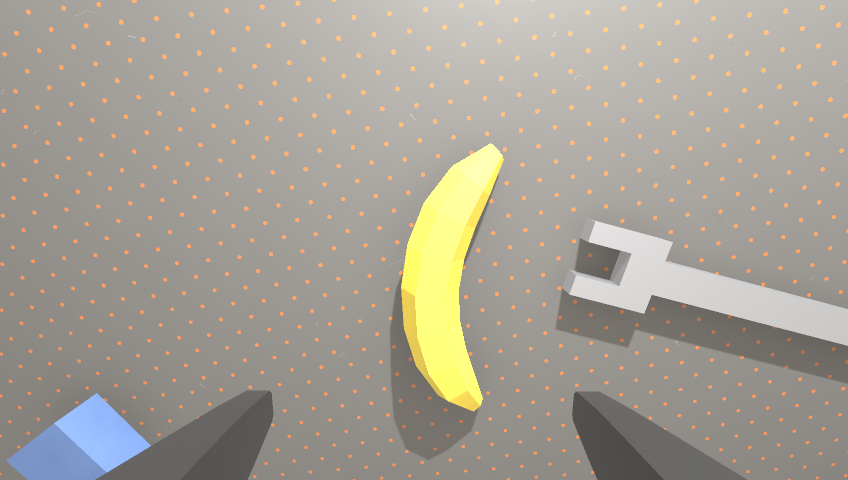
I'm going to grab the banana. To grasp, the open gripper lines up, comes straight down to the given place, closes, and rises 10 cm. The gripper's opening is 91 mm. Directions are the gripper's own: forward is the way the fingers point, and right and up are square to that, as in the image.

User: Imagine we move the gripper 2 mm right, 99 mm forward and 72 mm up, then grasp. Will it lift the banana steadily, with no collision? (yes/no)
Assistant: no

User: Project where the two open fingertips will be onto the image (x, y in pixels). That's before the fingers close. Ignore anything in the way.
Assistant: (339, 161) and (515, 162)

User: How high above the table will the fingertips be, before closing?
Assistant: 18 mm

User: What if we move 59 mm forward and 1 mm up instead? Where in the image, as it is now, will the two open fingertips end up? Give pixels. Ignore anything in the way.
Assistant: (322, 320) and (523, 321)

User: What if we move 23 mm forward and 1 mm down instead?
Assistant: (296, 367) and (549, 367)
